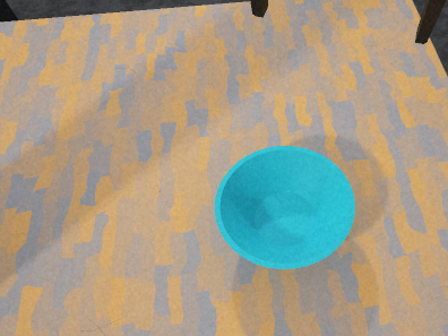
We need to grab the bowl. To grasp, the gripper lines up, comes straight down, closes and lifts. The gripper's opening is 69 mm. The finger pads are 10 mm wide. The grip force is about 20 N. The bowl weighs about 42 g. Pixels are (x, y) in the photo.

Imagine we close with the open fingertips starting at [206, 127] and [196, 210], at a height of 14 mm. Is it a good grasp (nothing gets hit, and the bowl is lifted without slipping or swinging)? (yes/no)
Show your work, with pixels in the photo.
Way in: clear.
Between the pads: nothing. They close 9 mm to the side of it.
Answer: no
